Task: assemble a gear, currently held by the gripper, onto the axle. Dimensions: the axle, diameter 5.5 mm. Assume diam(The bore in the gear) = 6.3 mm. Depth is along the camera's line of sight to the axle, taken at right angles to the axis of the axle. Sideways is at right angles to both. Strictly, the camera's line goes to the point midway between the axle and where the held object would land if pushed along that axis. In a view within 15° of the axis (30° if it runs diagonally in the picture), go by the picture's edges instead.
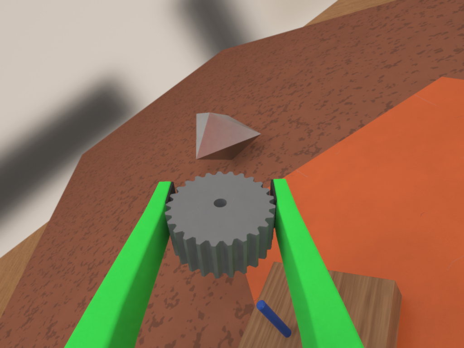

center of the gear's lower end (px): [222, 234]
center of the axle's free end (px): [260, 304]
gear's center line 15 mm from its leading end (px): [221, 213]
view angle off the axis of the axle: 40°
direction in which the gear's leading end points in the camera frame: [0.03, 0.81, 0.58]
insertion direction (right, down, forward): [0.52, 0.72, 0.46]
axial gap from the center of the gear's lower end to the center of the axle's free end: 45.8 mm
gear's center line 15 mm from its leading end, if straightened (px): [206, 215]
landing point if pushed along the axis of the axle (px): [263, 281]
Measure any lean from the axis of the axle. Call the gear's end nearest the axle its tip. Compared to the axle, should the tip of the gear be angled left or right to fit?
Right.
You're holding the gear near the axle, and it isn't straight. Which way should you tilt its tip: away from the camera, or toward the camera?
toward
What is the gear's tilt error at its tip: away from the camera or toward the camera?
The tip is off by 19° away from the camera.
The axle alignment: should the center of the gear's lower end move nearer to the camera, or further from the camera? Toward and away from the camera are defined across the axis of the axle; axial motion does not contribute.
nearer
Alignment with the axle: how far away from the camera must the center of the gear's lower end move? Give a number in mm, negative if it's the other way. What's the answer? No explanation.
-8.9
